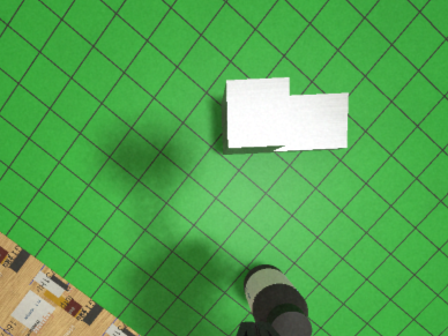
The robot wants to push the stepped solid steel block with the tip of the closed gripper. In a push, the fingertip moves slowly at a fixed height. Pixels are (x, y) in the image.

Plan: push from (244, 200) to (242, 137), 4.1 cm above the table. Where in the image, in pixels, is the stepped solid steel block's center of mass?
(268, 122)

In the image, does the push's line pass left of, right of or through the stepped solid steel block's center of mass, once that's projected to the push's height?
Left of it

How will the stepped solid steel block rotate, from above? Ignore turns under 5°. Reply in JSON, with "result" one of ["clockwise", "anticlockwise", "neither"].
{"result": "clockwise"}
